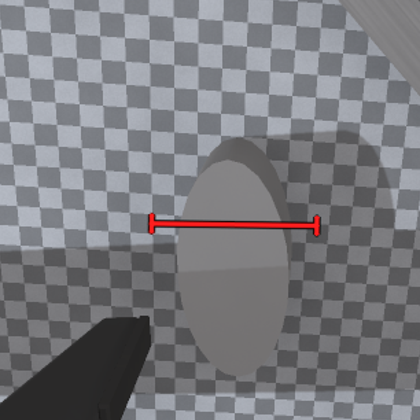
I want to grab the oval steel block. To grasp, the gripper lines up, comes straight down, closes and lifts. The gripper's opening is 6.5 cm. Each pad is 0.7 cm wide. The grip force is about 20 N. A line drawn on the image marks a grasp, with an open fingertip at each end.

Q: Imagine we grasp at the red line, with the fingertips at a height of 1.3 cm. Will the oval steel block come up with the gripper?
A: Yes.
